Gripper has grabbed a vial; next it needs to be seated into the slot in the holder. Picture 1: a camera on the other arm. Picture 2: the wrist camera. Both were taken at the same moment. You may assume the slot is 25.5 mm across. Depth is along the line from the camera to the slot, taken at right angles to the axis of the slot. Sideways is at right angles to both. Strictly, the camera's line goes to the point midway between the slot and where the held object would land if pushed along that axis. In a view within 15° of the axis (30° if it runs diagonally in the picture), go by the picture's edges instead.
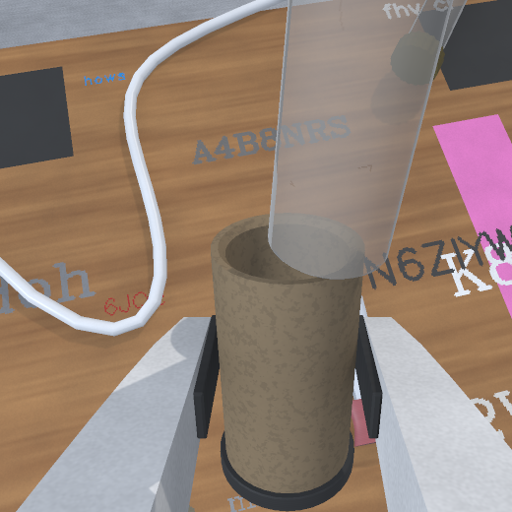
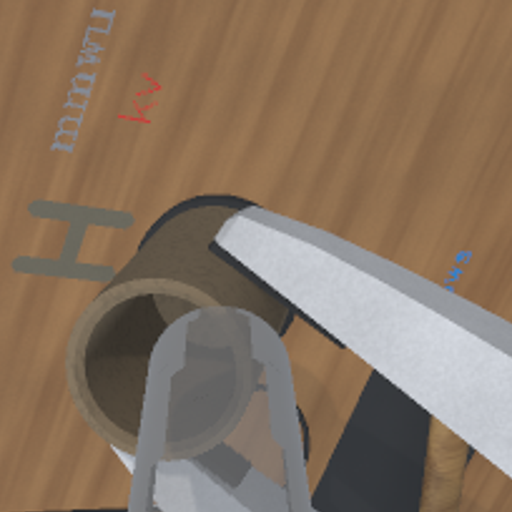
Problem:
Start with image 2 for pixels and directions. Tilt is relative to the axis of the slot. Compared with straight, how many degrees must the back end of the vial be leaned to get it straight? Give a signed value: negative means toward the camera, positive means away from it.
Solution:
+5°
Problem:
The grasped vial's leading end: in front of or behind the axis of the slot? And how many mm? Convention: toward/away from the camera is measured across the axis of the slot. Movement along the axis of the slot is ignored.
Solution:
7 mm in front
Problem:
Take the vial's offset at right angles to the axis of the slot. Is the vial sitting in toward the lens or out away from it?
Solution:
in
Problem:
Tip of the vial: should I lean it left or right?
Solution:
Right.
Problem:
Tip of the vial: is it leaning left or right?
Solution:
Left.
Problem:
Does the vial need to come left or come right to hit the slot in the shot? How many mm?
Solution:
Left, 9 mm
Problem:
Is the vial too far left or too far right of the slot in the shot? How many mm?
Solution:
Right, 9 mm
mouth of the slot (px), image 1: (287, 244)
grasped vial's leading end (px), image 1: (327, 245)
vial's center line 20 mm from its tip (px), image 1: (344, 146)
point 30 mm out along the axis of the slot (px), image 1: (288, 91)
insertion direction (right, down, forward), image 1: [0.00, 0.86, 0.51]
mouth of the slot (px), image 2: (158, 372)
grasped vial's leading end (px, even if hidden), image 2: (219, 373)
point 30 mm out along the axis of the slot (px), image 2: (116, 436)
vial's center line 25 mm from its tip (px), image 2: (219, 427)
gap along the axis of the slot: 4 mm
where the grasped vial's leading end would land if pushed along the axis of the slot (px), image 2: (223, 365)
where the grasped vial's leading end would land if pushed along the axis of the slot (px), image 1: (326, 263)
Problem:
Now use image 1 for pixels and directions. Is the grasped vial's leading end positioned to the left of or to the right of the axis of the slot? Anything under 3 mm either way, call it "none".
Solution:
right
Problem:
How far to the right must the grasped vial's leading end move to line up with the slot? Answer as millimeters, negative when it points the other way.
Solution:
-8
